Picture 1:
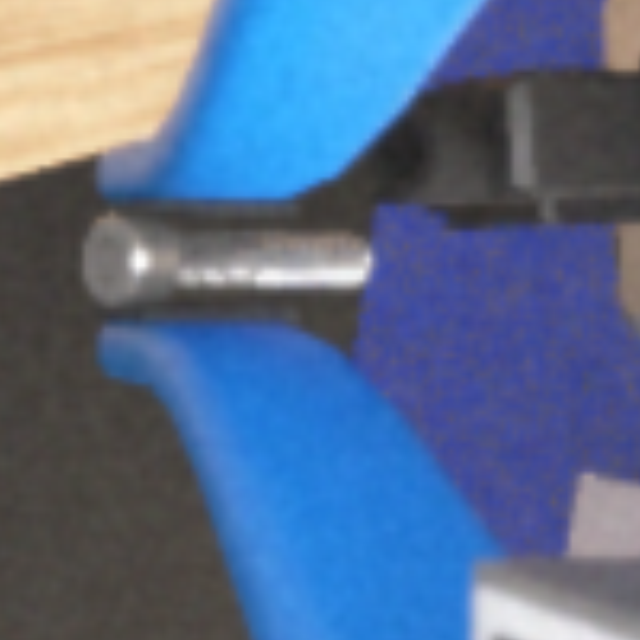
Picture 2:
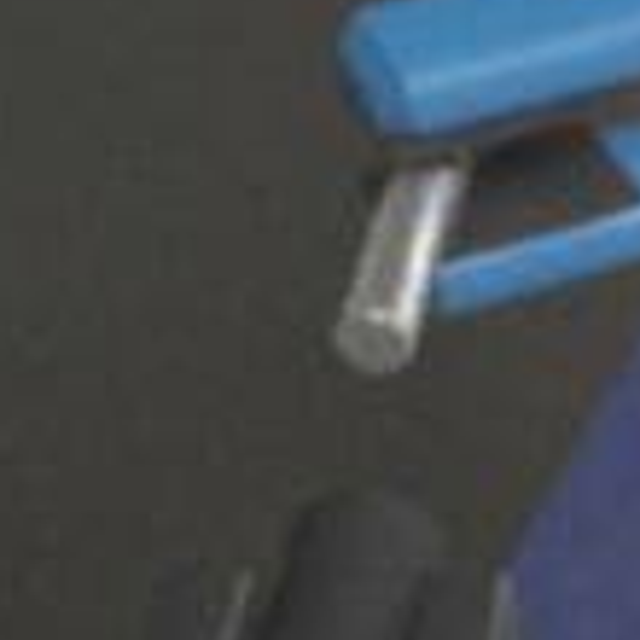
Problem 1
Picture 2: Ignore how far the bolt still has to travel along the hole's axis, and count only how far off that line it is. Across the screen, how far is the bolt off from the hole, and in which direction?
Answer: 3.0 mm to the left
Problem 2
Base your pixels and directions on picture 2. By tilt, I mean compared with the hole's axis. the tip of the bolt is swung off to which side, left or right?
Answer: left
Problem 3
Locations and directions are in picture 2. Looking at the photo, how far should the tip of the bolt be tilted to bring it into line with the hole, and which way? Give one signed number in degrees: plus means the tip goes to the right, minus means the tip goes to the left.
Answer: 1.6°
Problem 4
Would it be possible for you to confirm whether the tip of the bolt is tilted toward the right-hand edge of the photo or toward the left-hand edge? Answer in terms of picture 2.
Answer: It is tilted toward the left-hand edge.
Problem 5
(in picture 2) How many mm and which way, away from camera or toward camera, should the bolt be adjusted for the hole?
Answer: 10.1 mm away from the camera.
